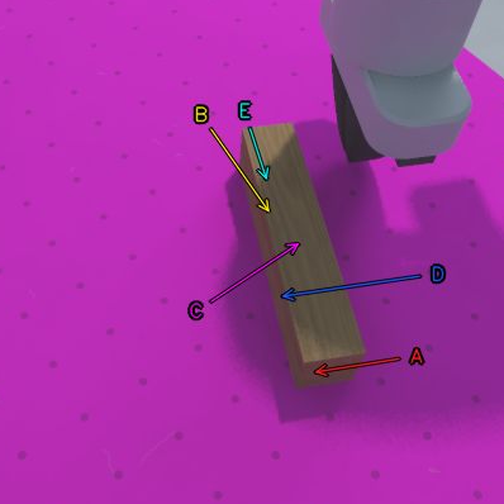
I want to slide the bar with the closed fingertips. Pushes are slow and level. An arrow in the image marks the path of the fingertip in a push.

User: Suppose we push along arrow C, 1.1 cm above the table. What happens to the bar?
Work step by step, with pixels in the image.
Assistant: The push goes from (210, 301) to (297, 244).
In the image, it goes mostly right.
The center of mass is at (293, 246). Projected to the push's height, it's at (292, 251).
The push's line passes through the center of mass.
Pushing right, through the center of mass, slides it with almost no turn.
Answer: It slides along with almost no turn.
